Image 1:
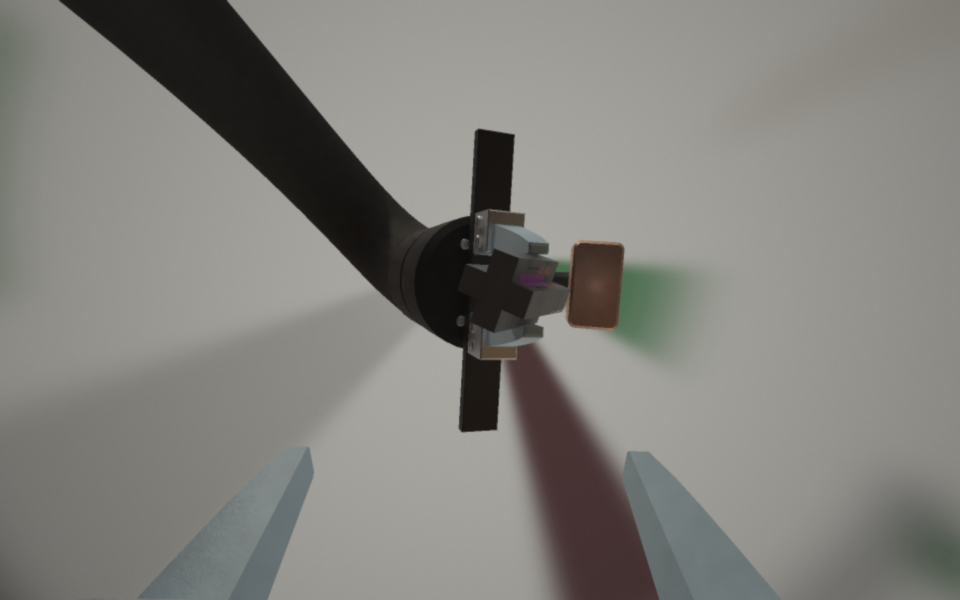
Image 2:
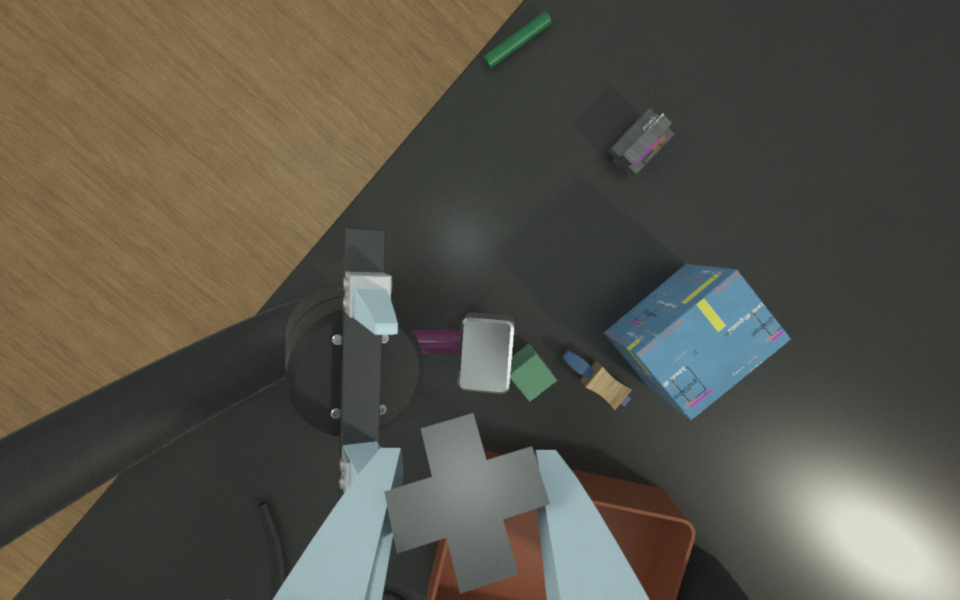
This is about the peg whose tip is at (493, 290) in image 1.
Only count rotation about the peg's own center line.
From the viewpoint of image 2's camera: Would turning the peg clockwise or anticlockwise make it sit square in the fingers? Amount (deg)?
clockwise, 16.9 degrees
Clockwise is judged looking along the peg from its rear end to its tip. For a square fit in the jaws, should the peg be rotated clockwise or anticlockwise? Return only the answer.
clockwise
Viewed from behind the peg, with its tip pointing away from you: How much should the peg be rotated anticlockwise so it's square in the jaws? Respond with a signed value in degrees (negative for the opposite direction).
-16.9
